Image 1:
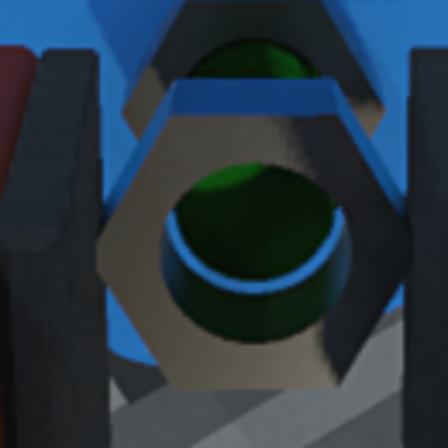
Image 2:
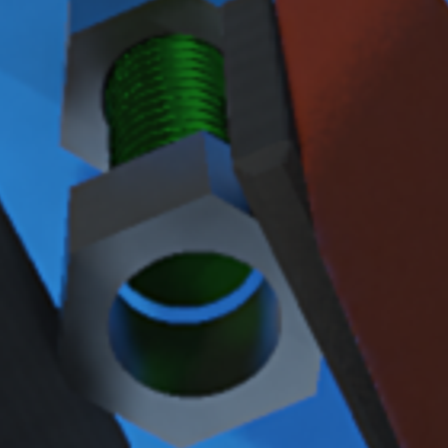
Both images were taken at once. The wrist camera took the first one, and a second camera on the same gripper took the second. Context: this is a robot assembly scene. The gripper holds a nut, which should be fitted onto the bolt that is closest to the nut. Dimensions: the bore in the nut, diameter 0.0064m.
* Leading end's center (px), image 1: (255, 207)
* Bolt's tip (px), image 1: (254, 208)
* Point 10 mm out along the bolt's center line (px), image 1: (255, 306)
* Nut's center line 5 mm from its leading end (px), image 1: (255, 253)
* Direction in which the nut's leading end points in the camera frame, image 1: [-0.06, -0.23, 0.97]
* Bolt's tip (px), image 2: (187, 248)
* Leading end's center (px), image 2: (187, 252)
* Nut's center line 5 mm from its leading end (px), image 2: (195, 324)
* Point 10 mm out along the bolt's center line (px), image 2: (202, 400)
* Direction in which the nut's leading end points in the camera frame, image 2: [-0.10, -0.42, 0.90]
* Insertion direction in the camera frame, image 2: [-0.10, -0.42, 0.90]
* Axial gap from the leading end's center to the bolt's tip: 0.2 mm
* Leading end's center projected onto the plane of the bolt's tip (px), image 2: (187, 250)
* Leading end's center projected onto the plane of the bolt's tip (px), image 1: (255, 206)

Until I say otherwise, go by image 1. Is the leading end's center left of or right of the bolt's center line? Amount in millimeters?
0.0 mm
